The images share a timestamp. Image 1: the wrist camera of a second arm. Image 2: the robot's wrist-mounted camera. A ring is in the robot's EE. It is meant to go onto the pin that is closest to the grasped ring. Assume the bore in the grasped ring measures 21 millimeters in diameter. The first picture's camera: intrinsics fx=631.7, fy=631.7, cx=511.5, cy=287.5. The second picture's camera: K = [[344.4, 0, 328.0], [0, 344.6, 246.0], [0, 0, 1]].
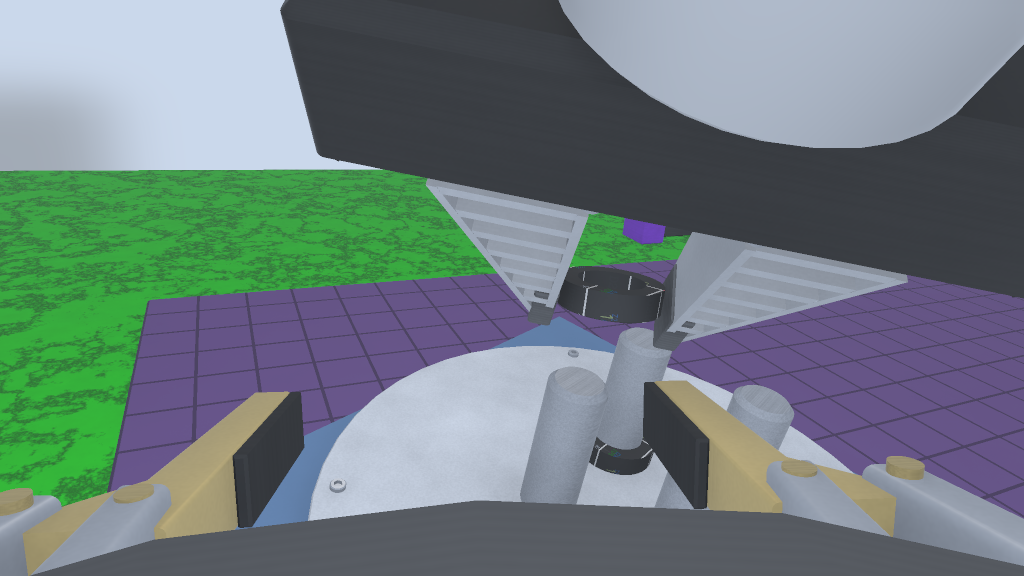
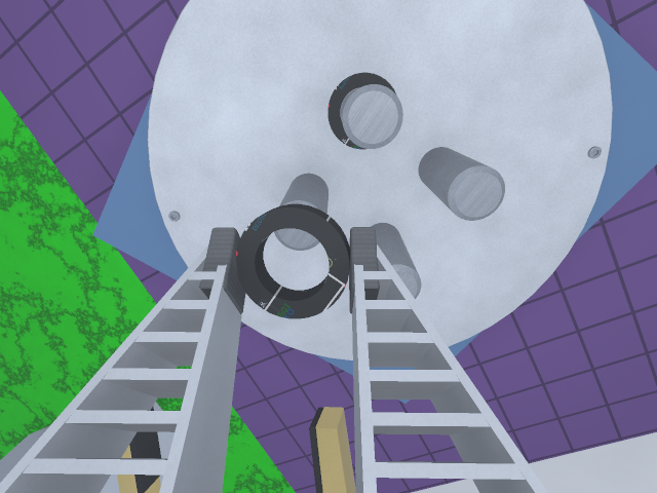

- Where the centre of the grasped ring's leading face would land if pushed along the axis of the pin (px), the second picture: (305, 225)
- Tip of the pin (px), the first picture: (579, 380)
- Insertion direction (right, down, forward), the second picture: [0.02, -0.40, 0.92]
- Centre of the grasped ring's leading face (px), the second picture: (297, 257)
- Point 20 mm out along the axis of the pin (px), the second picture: (292, 249)
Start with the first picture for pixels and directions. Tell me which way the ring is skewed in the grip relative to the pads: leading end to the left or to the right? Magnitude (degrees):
Right, 5°
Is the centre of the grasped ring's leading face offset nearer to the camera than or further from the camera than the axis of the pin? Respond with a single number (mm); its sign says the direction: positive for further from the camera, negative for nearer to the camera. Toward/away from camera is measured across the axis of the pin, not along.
1
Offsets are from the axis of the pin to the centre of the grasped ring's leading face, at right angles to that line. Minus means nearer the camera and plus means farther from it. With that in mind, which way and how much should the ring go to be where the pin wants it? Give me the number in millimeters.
-1 mm
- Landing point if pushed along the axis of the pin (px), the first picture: (587, 380)
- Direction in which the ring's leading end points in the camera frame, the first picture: [-0.11, 0.96, 0.27]
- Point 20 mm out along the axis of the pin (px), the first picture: (594, 327)
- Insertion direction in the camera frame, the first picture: [-0.18, 0.89, 0.43]
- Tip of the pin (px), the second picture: (298, 228)
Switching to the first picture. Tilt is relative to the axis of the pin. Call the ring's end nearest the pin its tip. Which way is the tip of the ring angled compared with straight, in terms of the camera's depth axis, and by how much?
Toward the camera, 9°
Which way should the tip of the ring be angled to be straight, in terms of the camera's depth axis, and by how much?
Away from the camera, 9°
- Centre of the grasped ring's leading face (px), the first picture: (607, 305)
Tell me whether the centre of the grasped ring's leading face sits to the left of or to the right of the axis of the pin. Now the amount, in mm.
Right, 2 mm
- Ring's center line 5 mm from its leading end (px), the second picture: (293, 262)
